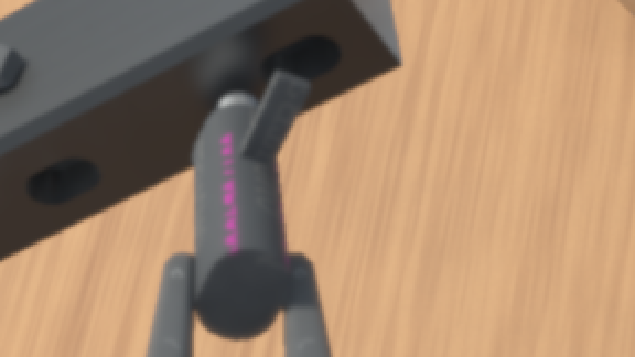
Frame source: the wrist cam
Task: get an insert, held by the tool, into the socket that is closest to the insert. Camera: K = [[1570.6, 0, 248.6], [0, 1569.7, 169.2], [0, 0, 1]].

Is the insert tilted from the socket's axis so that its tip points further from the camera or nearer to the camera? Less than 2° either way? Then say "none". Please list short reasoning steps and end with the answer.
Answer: Tip at (232, 120)
30 mm back along its center line: (240, 254)
If it were straight, that would be at (247, 317)
The difference has a component of 53.8 px nearer to the camera
At about 6.12 px/mm, that's 53.8 / 6.12 = 8.8 mm
Its back end leans asin(8.8 / 30) = 17° that way, so its tip points further from the camera
Final answer: Further
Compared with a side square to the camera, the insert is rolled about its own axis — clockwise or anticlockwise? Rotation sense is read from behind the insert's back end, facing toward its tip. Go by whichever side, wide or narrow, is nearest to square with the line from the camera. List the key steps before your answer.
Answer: Across its tip, its midline runs from (215, 114) to (250, 126)
Square to the camera, that would run from (213, 121) to (251, 119)
So it's rolled about 26° clockwise
Final answer: Clockwise
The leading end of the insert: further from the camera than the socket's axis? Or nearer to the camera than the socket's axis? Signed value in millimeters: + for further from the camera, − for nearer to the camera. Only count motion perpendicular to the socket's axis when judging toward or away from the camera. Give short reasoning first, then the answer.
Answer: Tip at (232, 120), socket at (300, 62)
Gap along the axis ≈ 2.0 mm
Pushed straight in, it lands at (231, 108)
Its miss has a component of 39.3 px further from the camera
Scale that way ≈ 6.14 px/mm
Offset = 39.3 / 6.14 = 6.4 mm
Final answer: 6.4
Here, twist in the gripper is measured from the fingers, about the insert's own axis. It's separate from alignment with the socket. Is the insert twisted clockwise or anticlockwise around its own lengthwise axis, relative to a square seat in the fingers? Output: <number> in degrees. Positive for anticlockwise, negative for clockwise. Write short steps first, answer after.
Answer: Across its tip, its midline runs from (215, 114) to (250, 126)
Square in the fingers, that would run from (213, 121) to (251, 120)
So it's rolled about 23° clockwise
Final answer: -23
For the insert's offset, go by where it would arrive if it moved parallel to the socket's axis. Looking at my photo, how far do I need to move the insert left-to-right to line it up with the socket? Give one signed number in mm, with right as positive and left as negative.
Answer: +8.7 mm
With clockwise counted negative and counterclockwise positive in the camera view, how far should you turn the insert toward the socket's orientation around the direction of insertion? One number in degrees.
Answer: -34°
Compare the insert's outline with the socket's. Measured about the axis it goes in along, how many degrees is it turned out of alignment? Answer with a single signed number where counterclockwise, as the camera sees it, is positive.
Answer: +34 degrees
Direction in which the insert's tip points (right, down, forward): [-0.04, -0.48, 0.87]
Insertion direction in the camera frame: [-0.06, -0.72, 0.69]
